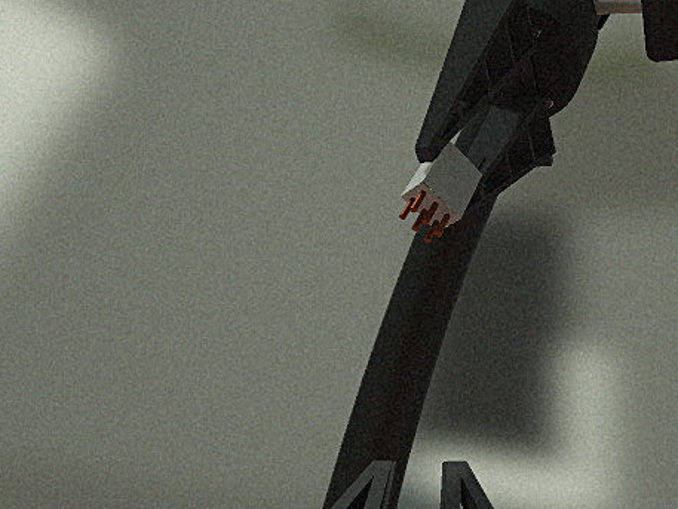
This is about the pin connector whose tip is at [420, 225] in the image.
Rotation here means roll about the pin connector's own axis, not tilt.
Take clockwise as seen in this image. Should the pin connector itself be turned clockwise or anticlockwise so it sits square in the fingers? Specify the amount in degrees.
clockwise, 29 degrees
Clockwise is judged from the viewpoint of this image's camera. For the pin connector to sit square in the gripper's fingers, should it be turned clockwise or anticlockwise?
clockwise
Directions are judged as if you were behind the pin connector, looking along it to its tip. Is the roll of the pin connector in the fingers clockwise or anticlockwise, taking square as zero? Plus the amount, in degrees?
clockwise, 29 degrees
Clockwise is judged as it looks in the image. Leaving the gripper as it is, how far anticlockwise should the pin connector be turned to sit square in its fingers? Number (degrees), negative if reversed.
-29
